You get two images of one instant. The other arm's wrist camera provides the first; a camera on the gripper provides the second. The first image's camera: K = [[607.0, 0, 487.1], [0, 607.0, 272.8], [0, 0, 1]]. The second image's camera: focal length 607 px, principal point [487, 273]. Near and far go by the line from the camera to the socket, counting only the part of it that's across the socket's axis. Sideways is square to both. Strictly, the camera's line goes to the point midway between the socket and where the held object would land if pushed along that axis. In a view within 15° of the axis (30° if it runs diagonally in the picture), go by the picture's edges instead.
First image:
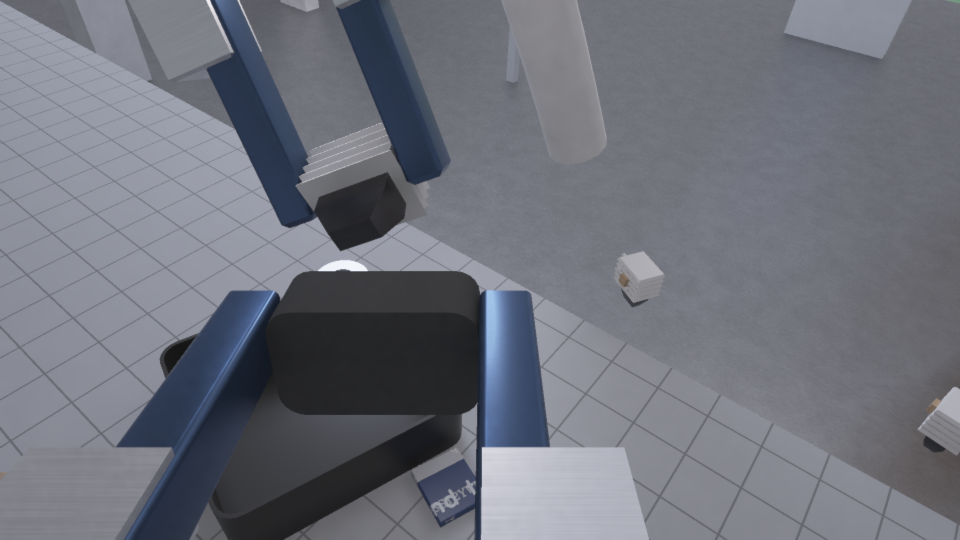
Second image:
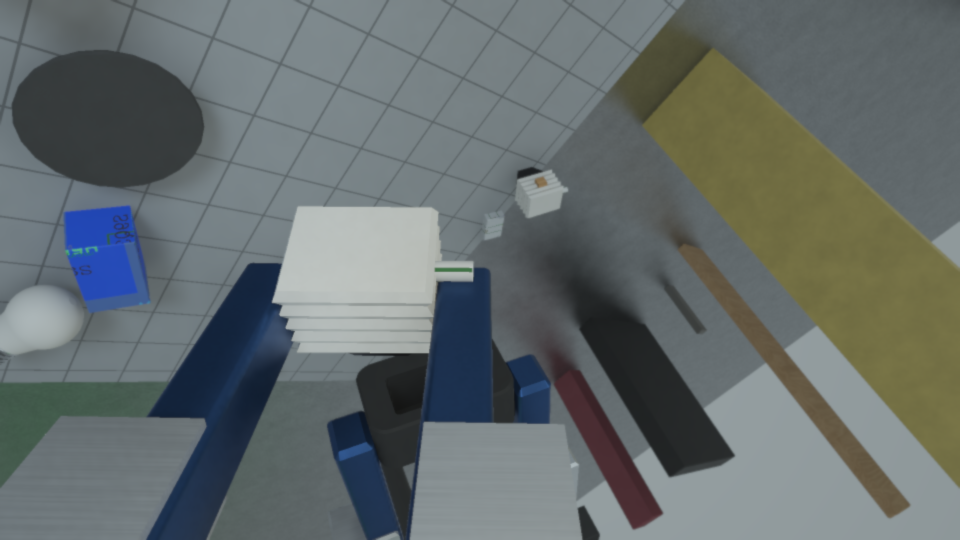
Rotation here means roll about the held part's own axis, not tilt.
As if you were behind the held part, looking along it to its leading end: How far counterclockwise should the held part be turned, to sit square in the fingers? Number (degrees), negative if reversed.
0
